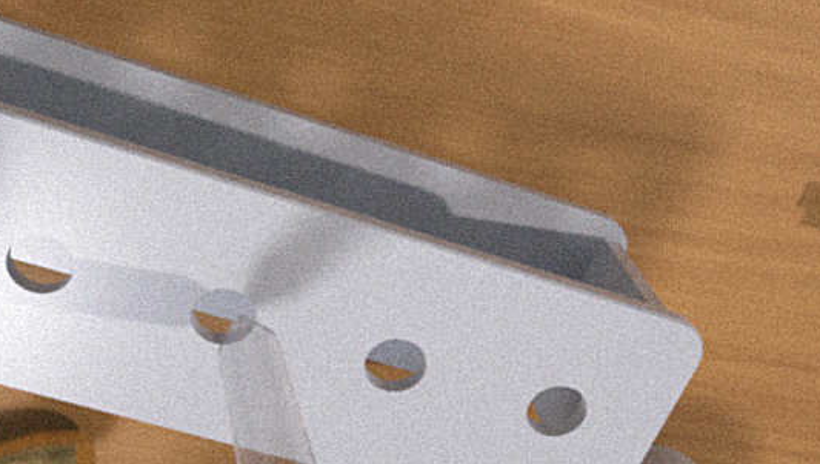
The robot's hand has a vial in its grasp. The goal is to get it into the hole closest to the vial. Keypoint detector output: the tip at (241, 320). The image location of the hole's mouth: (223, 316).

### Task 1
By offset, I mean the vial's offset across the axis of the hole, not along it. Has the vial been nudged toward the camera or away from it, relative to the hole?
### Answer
Toward it
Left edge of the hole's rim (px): (190, 314)
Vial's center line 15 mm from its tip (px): (259, 392)
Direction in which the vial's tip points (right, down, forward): [-0.23, -0.34, 0.91]
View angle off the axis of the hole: 33 degrees
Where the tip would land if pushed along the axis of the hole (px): (242, 311)
